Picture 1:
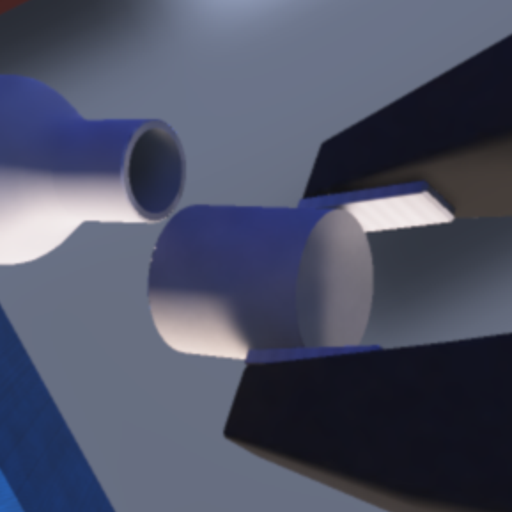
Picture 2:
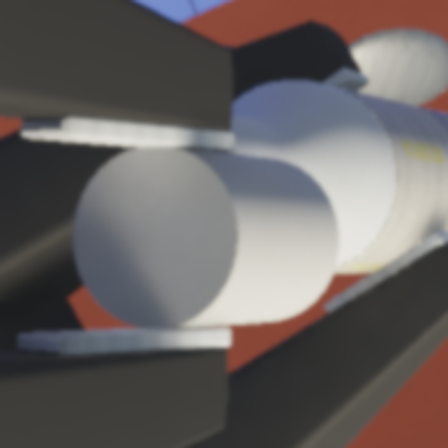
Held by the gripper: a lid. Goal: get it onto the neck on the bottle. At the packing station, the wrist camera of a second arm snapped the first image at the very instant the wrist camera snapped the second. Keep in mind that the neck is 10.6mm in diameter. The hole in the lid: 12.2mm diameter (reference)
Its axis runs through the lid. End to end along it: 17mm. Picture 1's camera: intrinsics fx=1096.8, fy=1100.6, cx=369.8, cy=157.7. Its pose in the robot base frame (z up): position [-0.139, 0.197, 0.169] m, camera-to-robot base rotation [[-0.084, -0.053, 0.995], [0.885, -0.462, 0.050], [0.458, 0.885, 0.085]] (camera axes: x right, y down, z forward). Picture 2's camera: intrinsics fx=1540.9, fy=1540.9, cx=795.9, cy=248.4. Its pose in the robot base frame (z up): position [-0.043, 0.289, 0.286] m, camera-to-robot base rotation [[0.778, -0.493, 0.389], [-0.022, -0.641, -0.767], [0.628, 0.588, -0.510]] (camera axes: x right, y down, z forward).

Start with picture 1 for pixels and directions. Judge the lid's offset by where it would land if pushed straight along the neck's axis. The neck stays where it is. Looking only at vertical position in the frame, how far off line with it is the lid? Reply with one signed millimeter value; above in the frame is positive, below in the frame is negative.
-10.8 mm

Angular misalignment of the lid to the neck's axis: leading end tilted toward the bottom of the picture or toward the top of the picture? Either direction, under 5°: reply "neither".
neither

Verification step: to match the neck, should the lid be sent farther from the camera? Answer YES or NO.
NO

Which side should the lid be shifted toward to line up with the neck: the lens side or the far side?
the lens side

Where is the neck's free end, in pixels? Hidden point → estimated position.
(156, 170)

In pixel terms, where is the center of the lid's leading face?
(193, 278)

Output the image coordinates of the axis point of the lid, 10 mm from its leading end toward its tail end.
(274, 283)

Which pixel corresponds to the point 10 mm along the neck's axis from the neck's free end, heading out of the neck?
(238, 171)

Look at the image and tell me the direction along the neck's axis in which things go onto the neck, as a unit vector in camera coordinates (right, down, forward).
[-0.89, 0.00, 0.45]

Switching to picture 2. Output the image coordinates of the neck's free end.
(188, 163)

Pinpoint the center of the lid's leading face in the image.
(266, 239)

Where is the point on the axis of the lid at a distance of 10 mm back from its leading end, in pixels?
(204, 238)

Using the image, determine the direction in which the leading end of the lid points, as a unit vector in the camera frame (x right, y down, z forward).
[0.20, 0.00, 0.98]

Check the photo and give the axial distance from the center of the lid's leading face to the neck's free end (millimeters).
1.8

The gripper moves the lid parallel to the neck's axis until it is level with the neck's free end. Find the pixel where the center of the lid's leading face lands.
(276, 239)

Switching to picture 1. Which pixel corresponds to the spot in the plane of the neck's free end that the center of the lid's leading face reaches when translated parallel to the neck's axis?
(179, 277)
